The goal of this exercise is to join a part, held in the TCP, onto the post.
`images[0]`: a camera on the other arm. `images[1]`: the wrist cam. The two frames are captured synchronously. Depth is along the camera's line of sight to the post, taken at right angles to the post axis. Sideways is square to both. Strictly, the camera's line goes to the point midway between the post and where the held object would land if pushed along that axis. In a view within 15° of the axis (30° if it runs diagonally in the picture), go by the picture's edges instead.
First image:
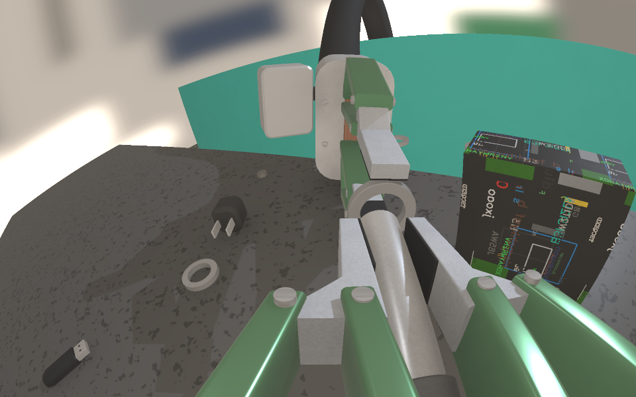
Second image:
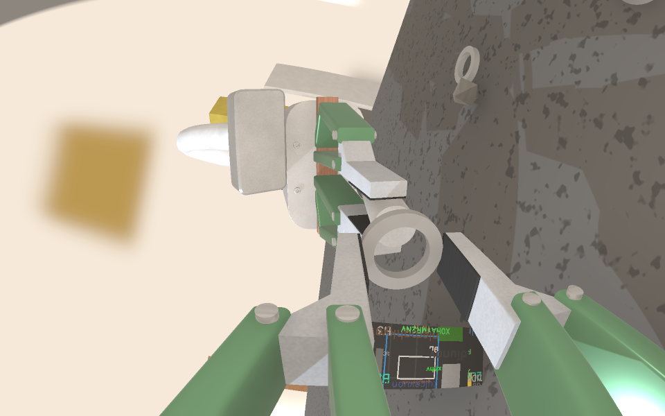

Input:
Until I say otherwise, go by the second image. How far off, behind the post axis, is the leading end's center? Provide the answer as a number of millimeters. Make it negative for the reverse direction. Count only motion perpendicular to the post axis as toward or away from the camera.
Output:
3.7
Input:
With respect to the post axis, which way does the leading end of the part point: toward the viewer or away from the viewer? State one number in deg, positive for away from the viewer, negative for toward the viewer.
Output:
-1
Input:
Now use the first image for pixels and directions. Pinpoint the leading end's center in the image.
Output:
(383, 213)
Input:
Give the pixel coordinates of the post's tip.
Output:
(377, 227)
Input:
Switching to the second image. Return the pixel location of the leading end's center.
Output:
(399, 248)
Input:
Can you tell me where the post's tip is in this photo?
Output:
(394, 226)
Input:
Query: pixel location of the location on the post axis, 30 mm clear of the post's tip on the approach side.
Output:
(414, 268)
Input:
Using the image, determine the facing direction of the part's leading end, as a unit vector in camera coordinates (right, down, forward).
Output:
[0.00, -0.33, 0.95]
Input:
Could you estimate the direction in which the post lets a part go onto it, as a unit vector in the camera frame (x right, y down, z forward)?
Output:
[0.01, -0.32, 0.95]
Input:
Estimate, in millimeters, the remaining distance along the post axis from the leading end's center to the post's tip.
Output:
9.2 mm
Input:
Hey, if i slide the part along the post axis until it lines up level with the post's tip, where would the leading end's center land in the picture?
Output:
(394, 237)
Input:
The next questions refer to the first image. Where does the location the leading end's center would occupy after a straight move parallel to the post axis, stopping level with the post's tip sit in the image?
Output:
(387, 227)
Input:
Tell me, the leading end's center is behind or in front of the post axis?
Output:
Behind
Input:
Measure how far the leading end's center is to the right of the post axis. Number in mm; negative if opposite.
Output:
3.7
